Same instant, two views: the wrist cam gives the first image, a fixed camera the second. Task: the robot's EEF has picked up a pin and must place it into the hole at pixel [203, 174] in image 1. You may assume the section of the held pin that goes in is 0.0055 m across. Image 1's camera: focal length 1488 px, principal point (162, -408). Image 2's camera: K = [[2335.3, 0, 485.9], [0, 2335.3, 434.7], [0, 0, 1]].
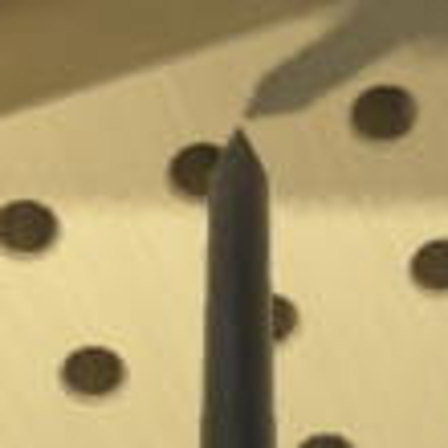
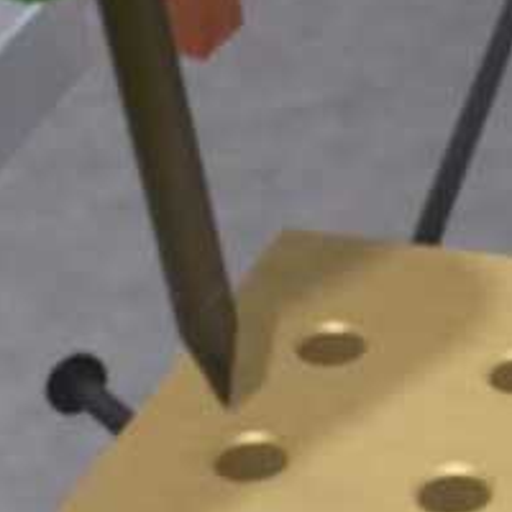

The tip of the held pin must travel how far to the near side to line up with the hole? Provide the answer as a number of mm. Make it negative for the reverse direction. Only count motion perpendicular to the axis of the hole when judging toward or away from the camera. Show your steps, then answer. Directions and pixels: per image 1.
Image 1: tip at (239, 130), hole at (203, 174)
Image 2: tip at (225, 403), hole at (251, 456)
Let g be the gap along the axis, d the offset away from image 1's camera, and s the offset to the right in image 1
s ≈ 3.7 mm
In image 1 it looks -3.9 mm out along the axis: 0.61 g + 0.79 d - 0.02 s = -3.9
In image 2 it looks 5.1 mm out along the axis: 0.82 g - 0.4 d + 0.41 s = 5.1
Solving: g = 1.5 mm, d = -6.0 mm
Final answer: -6.0
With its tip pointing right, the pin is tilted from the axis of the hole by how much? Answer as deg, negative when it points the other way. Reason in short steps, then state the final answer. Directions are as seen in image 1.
Tip at (239, 130)
30 mm back along its center line: (238, 351)
If it were straight, that would be at (258, 371)
The difference has a component of 18.5 px left
At about 12.94 px/mm, that's 18.5 / 12.94 = 1.4 mm
Its rear end leans asin(1.4 / 30) = 3° that way, so its tip points right
Final answer: +3
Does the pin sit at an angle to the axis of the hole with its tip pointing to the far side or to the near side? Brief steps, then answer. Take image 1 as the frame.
If it were straight, the pin would be seen about 36° from end-on
It's seen about 32° from end-on
Its rear end leans 36 - 32 = 4° to the near side, so its tip points to the far side
Final answer: far side
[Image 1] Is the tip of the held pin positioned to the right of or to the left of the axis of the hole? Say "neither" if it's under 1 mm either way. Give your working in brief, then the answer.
Tip at (239, 130), hole at (203, 174)
Gap along the axis ≈ 1.5 mm
Pushed straight in, it lands at (238, 120)
Its miss has a component of 37.7 px right
Scale that way ≈ 10.17 px/mm
Offset = 37.7 / 10.17 = 3.7 mm
Final answer: right
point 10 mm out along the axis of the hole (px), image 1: (206, 245)
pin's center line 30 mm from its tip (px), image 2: (155, 106)
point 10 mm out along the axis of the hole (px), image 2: (238, 362)
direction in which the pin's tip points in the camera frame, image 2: [0.13, 0.81, 0.57]
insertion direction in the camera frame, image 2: [0.05, 0.82, 0.57]
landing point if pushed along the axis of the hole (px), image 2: (227, 416)
